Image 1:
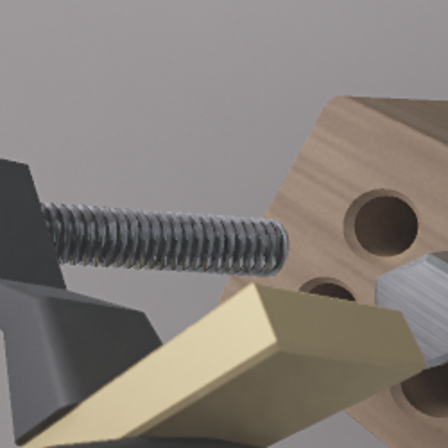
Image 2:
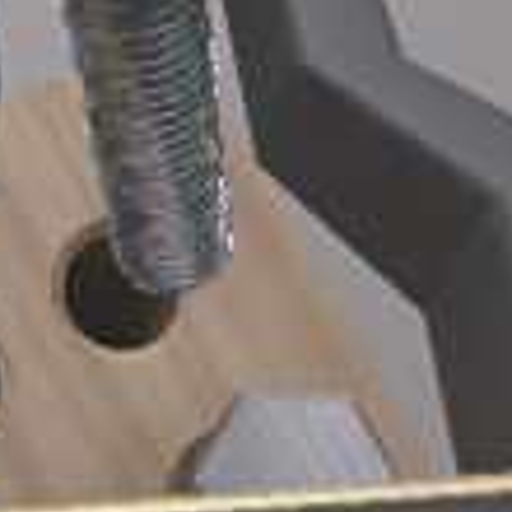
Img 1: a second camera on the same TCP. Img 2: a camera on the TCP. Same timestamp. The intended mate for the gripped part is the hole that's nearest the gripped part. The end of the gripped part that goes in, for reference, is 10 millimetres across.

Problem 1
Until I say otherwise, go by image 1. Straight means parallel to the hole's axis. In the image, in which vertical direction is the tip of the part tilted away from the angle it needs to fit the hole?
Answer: Down

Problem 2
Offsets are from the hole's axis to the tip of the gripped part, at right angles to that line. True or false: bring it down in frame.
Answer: False

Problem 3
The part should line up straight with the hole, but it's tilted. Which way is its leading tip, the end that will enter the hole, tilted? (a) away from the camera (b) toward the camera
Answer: b

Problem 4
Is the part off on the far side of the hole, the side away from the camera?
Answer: Yes
